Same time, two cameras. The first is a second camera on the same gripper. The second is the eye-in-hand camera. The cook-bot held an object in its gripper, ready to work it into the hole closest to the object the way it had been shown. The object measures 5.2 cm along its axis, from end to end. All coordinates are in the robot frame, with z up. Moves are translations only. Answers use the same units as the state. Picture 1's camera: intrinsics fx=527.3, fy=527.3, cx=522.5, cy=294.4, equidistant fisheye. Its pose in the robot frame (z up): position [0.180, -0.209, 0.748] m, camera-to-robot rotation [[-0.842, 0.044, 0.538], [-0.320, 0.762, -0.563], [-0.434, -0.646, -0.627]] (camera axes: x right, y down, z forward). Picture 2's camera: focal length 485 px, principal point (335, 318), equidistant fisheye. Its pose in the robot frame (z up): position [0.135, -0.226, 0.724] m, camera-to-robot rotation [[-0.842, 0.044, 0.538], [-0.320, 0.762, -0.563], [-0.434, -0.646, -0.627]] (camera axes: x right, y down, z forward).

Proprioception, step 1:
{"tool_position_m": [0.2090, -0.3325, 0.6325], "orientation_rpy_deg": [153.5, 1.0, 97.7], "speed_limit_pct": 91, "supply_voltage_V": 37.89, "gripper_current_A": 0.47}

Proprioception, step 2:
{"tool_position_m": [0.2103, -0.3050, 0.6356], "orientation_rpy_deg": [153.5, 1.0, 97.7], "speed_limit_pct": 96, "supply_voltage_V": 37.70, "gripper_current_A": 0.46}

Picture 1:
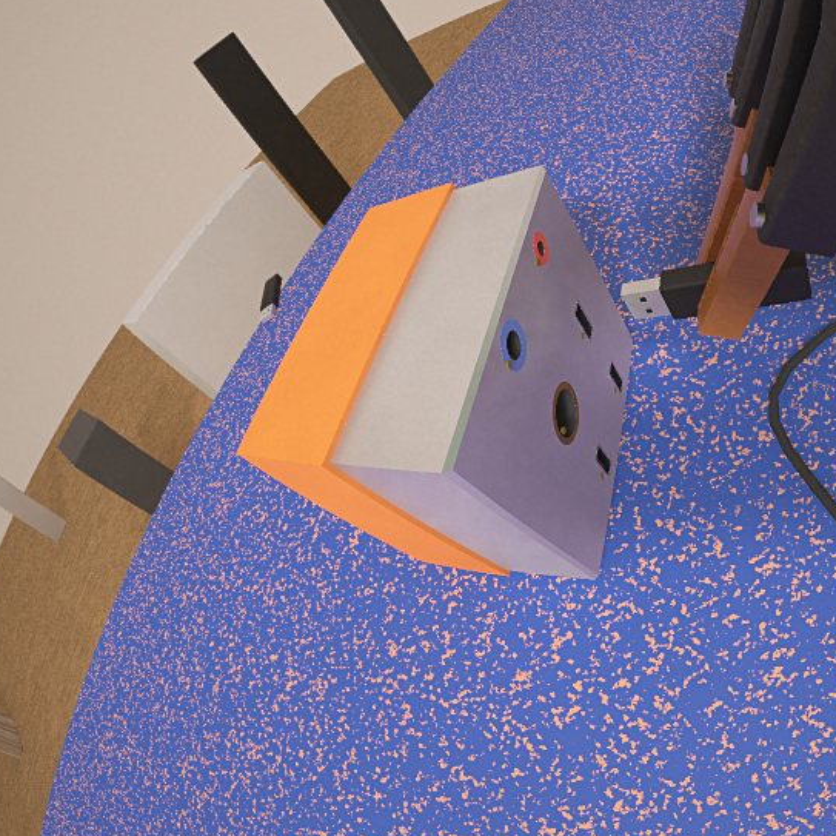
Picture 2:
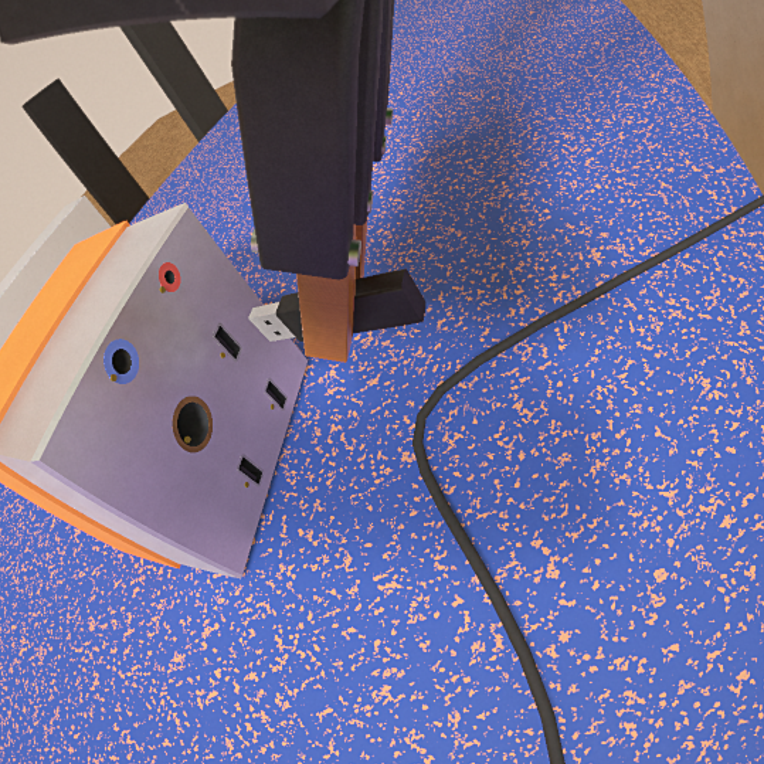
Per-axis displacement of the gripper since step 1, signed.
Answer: [0.0013, 0.0275, 0.0031]
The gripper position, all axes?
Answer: [0.2103, -0.3050, 0.6356]
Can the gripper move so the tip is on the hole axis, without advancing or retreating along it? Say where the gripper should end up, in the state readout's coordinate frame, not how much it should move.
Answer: [0.2100, -0.3022, 0.6327]
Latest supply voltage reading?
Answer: 37.70 V
